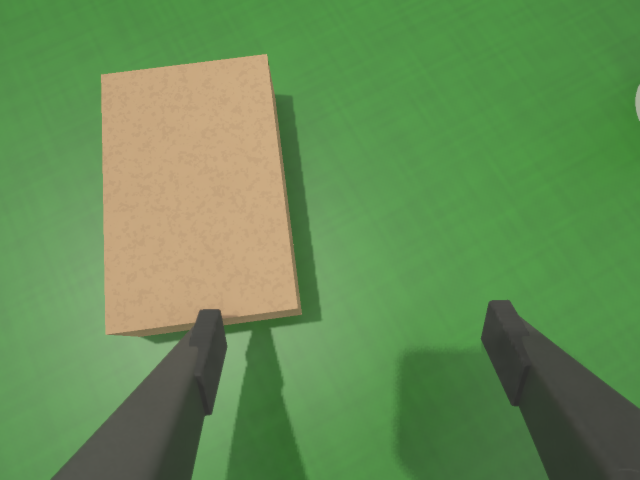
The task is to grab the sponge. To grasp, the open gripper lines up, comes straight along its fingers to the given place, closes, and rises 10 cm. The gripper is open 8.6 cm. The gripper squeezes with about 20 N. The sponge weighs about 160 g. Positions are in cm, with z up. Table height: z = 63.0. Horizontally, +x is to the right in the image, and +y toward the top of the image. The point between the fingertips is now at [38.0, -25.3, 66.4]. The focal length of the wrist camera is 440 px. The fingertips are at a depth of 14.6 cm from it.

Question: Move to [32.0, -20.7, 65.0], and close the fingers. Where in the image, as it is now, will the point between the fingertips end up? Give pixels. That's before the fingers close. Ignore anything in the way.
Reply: [196, 206]

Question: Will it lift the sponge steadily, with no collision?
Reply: Yes.
